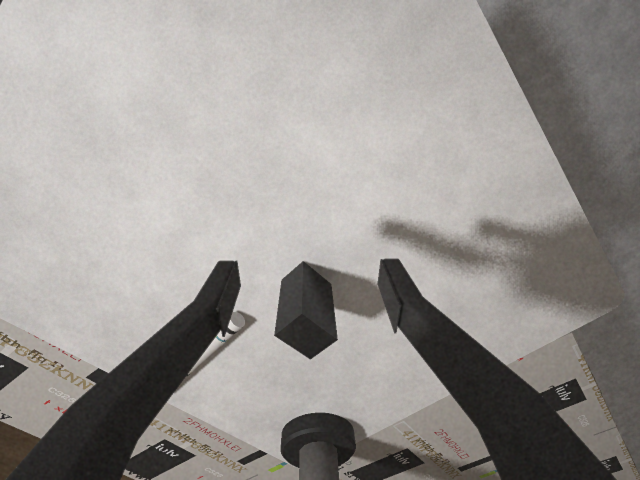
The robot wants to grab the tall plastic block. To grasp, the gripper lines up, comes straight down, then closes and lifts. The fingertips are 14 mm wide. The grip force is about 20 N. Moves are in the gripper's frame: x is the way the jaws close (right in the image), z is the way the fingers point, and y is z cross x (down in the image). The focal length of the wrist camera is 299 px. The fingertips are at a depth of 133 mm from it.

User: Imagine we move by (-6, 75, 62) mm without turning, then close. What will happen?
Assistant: It's held firmly, and lifts cleanly.

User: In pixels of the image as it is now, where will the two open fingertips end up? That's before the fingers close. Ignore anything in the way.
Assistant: (260, 309) and (343, 307)

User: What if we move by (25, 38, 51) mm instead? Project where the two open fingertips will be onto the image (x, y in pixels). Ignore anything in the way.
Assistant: (300, 275) and (394, 274)

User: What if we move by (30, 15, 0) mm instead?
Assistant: (307, 298) and (437, 296)
